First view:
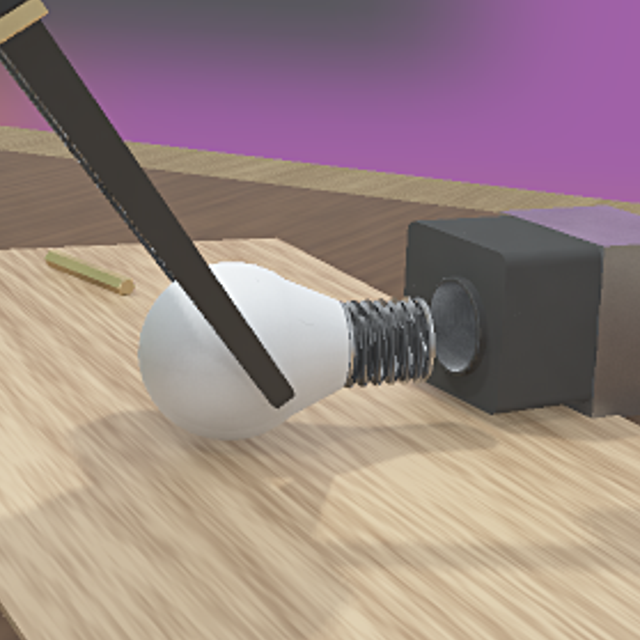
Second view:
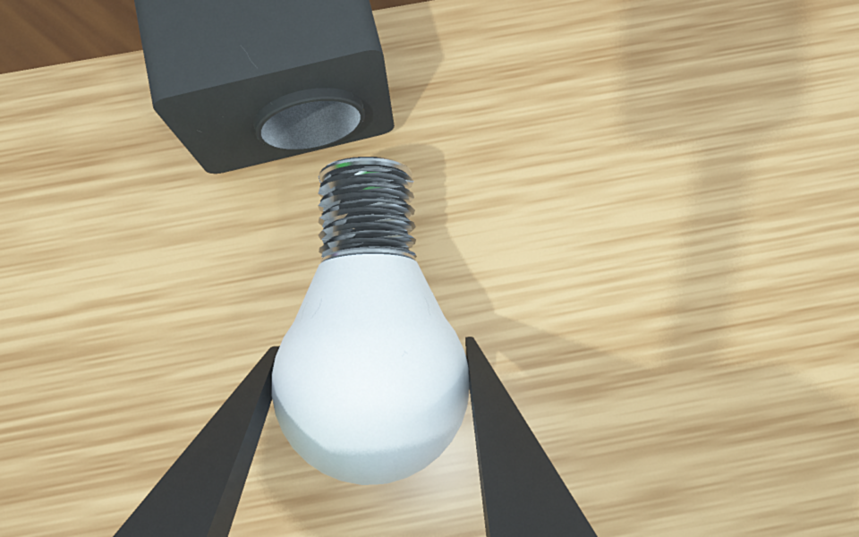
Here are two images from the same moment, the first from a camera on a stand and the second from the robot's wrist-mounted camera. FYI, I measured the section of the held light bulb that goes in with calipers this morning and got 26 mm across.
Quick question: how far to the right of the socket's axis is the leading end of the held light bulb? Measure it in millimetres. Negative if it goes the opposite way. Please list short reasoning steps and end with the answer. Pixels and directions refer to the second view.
Leading end at [365, 172], socket at [311, 126]
Gap along the axis ≈ 17.1 mm
Pushed straight in, it lands at [351, 116]
Its miss has a component of 41.8 px to the right
Scale that way ≈ 3.65 px/mm
Offset = 41.8 / 3.65 = 11.5 mm
Answer: 11.5
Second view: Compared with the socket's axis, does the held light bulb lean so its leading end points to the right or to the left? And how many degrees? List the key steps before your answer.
Leading end at [365, 172]
50 mm back along its center line: [370, 357]
If it were straight, that would be at [409, 351]
The difference has a component of 39.0 px to the left
At about 3.94 px/mm, that's 39.0 / 3.94 = 9.9 mm
Its tail end leans asin(9.9 / 50) = 11° that way, so its leading end points to the right
Answer: right, 11 degrees
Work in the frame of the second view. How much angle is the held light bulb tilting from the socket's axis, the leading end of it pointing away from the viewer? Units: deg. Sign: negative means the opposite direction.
-1
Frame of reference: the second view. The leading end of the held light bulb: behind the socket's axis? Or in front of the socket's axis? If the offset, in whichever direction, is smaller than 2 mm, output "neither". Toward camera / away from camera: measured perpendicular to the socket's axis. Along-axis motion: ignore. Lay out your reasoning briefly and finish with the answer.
The second view: leading end at [365, 172], socket at [311, 126]
The first view: leading end at [422, 339], socket at [452, 326]
Let g be the gap along the axis, d the offset away from the second view's camera, and s the offset to the right in the second view
s ≈ 11.4 mm
In the second view it looks 14.8 mm out along the axis: 0.9 g + 0.44 d - 0.01 s = 14.8
In the first view it looks 3.0 mm across the axis (down is positive): 0.95 d + 0.32 s = 3.0
Solving: g = 16.9 mm, d = -0.7 mm
Answer: neither
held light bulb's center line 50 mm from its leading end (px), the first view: [253, 349]
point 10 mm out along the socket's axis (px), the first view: [423, 329]
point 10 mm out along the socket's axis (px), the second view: [318, 159]
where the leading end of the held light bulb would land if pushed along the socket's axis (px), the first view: [472, 334]
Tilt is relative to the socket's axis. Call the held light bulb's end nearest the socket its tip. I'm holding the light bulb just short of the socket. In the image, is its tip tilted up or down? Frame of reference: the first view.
Down
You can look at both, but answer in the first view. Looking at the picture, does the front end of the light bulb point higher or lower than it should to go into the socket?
lower
